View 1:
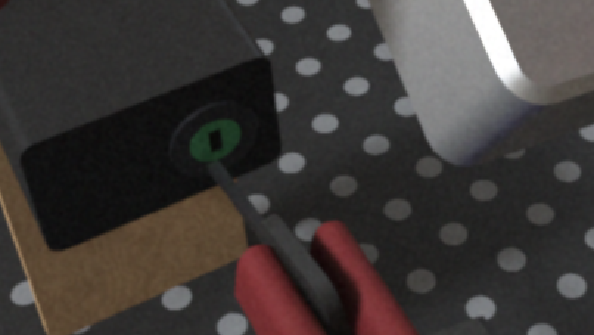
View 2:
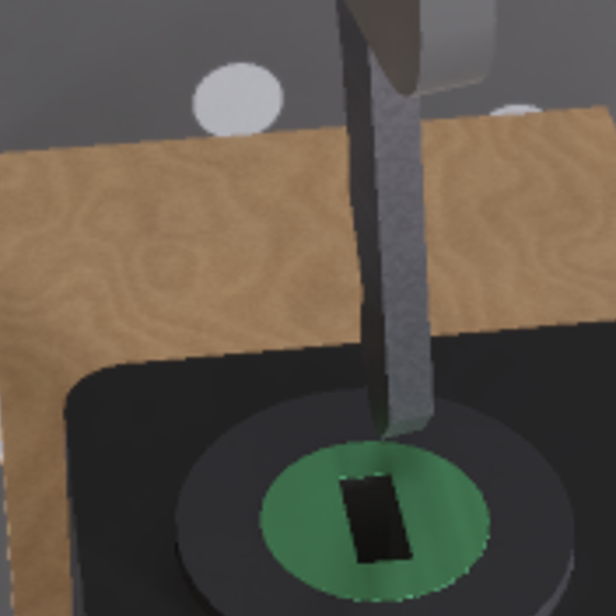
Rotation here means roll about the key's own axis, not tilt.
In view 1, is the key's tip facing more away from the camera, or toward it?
Away
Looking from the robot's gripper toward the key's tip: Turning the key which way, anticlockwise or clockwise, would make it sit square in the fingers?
Clockwise
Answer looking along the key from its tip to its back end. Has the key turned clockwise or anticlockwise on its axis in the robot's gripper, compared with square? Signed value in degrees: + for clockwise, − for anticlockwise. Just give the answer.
17
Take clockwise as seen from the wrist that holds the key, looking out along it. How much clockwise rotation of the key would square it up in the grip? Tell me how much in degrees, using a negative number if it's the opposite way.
17
